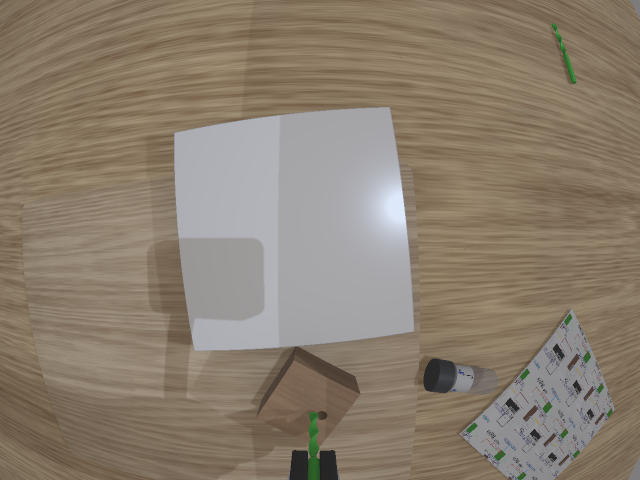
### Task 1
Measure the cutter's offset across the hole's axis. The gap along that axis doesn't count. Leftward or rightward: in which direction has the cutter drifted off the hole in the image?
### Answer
Leftward
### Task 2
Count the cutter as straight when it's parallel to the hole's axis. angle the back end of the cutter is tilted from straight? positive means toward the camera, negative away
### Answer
-7°
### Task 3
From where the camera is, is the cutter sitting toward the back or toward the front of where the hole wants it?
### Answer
front
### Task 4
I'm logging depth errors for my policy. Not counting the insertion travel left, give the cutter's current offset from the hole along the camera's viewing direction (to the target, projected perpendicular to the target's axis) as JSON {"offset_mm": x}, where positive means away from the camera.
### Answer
{"offset_mm": -3.1}
